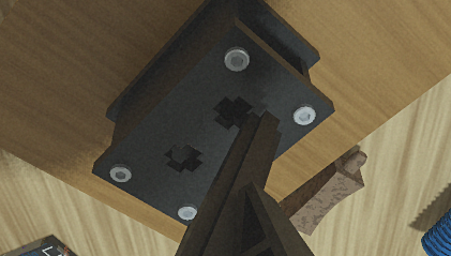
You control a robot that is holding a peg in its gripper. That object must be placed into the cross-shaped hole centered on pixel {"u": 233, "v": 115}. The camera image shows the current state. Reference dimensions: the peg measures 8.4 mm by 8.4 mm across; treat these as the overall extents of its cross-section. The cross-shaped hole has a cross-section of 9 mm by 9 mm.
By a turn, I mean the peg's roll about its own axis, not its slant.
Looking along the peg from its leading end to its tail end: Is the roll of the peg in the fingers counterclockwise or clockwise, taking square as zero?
clockwise
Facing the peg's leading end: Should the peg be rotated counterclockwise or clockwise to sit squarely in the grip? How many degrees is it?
counterclockwise, 14°
